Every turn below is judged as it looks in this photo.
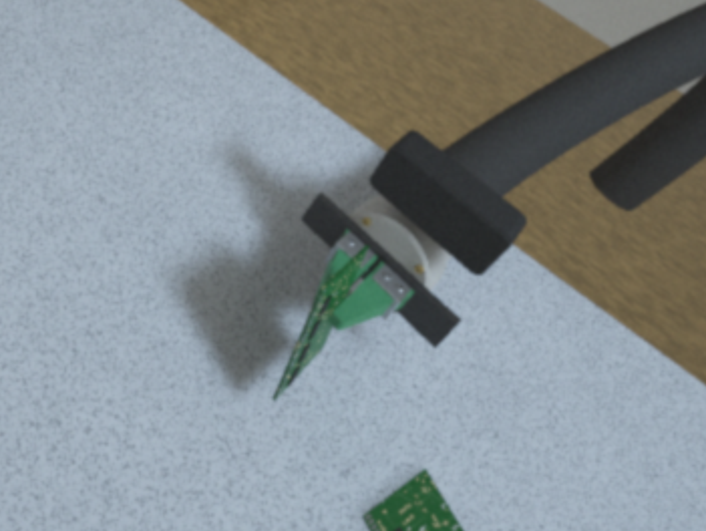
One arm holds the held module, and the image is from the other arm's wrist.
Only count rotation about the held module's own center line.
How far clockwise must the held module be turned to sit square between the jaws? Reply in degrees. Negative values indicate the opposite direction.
11
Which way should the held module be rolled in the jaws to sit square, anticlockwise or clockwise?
clockwise
